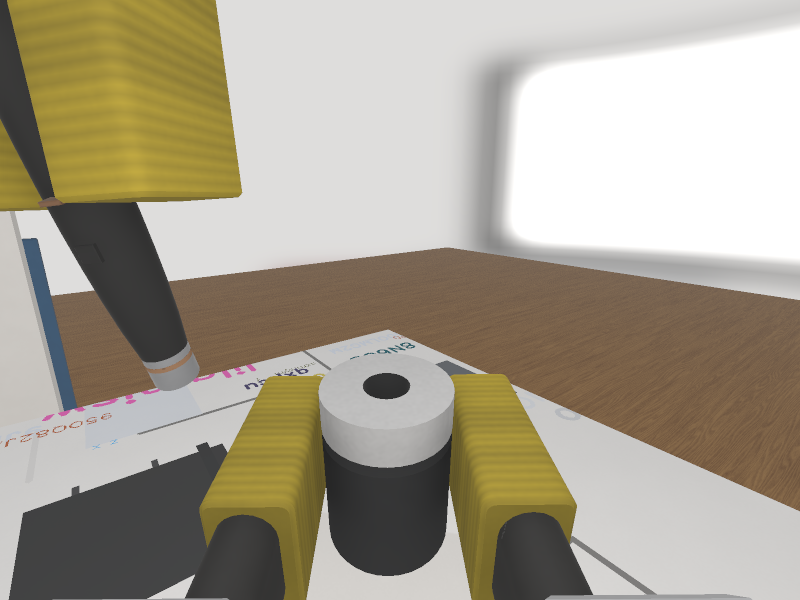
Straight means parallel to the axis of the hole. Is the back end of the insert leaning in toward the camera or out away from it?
toward
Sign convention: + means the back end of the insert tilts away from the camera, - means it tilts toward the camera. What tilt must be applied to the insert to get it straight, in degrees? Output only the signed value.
+7.1
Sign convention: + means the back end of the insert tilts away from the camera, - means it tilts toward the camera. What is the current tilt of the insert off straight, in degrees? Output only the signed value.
-7.1
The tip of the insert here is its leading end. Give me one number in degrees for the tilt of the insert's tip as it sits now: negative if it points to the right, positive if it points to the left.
-8.6°
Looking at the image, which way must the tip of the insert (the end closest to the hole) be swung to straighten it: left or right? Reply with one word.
left
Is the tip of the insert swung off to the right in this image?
Yes.
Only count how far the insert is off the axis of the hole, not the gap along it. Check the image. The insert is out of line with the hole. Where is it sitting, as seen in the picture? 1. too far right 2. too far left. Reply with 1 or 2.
2
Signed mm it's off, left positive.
29.5 mm
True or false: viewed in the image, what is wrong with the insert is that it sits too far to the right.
False
